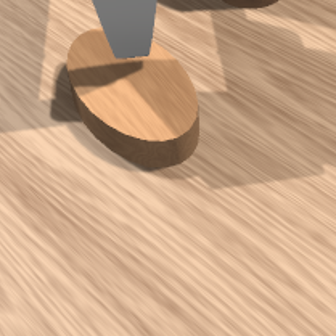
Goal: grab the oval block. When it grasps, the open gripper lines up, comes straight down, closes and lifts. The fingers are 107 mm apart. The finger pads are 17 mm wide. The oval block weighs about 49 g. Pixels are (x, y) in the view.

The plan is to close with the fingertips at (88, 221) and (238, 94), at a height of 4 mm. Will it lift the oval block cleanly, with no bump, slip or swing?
No
